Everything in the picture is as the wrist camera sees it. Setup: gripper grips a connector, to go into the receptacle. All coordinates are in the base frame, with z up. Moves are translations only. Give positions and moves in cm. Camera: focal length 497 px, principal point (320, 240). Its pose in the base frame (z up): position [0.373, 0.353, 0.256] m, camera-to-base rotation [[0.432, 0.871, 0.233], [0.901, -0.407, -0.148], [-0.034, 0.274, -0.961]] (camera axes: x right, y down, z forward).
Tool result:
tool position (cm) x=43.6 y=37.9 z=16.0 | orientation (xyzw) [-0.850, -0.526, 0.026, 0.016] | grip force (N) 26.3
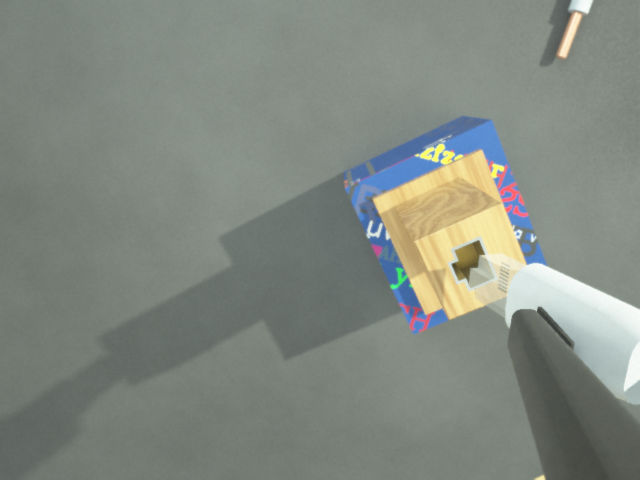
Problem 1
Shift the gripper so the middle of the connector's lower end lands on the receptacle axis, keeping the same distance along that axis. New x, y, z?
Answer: x=43.6 y=37.8 z=16.0
